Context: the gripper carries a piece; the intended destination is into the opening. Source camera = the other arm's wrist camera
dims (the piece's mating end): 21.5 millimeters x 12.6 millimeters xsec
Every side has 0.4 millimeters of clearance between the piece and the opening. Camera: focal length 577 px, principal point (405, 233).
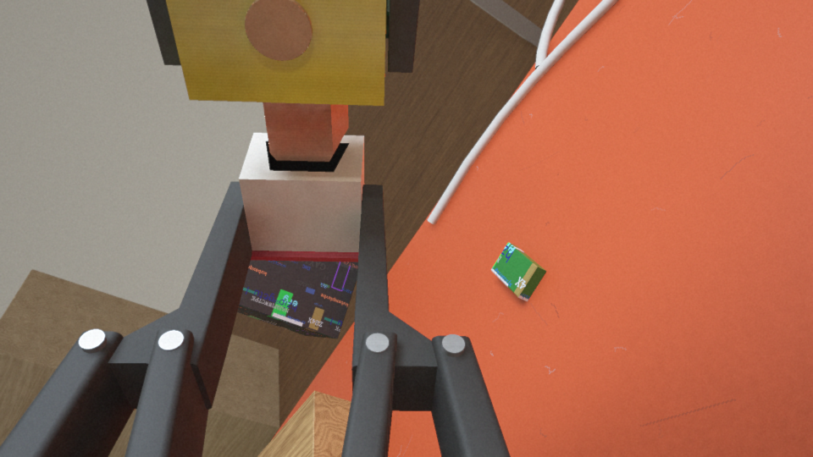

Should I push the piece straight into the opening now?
Yes. It's lined up and straight, so slide it straight in.

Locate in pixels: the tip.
(305, 148)

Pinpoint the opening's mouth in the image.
(304, 156)

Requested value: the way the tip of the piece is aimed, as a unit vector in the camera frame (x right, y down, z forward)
[-0.04, 0.74, 0.67]

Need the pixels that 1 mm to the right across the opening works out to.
3.9

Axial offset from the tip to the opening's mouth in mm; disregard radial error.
2.2 mm

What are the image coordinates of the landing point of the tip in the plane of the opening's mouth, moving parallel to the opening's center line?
(306, 155)

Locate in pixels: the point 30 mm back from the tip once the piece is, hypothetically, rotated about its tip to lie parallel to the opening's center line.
(295, 35)
